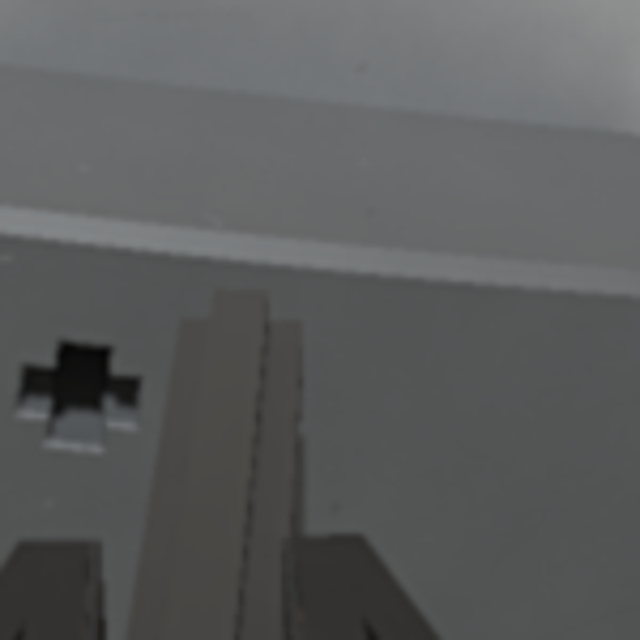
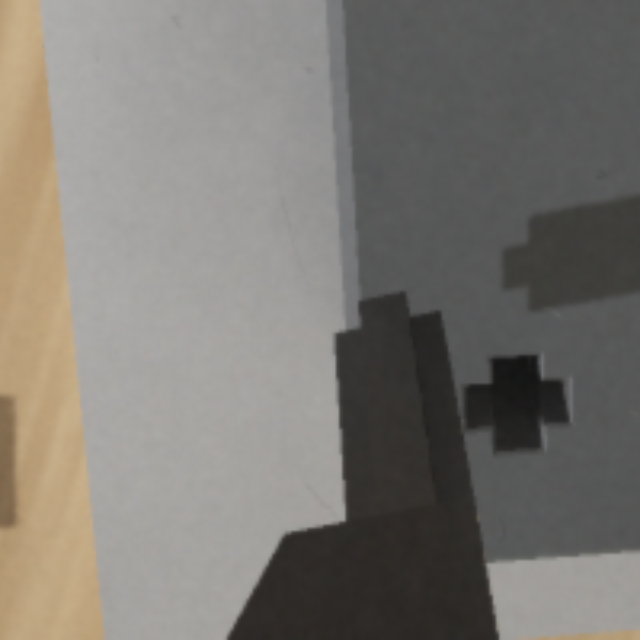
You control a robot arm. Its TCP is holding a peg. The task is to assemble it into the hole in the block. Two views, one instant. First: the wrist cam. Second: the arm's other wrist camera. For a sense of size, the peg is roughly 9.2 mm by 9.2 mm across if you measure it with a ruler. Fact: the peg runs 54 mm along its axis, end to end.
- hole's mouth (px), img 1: (79, 396)
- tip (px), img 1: (242, 339)
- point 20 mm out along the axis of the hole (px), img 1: (69, 535)
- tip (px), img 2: (391, 339)
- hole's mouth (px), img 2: (518, 405)
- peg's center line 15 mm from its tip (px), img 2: (404, 445)
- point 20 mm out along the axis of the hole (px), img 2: (536, 531)
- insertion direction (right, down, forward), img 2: [-0.08, -0.23, 0.97]
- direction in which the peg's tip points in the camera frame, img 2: [-0.14, -0.31, 0.94]
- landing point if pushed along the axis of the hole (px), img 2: (390, 298)
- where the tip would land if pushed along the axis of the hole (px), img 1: (238, 291)

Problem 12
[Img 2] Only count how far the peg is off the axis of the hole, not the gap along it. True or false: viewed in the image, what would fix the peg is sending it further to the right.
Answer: True

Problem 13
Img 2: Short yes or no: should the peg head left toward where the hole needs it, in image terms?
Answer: No

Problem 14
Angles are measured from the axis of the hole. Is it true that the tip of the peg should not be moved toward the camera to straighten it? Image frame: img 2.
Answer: Yes

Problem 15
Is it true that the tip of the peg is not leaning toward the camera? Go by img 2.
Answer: No

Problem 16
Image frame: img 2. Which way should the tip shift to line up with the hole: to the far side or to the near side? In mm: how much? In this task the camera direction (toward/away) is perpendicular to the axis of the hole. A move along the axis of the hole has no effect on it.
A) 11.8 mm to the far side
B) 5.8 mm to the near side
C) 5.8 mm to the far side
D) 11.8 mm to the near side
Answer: A

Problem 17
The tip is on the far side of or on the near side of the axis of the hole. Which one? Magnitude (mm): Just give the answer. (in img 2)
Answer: 11.8 mm to the near side

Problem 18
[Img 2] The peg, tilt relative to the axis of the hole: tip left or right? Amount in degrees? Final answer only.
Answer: 3° left

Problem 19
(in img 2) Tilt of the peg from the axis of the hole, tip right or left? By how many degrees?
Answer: 3° left

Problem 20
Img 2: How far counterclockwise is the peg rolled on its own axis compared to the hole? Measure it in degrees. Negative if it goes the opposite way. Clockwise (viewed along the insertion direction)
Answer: +8
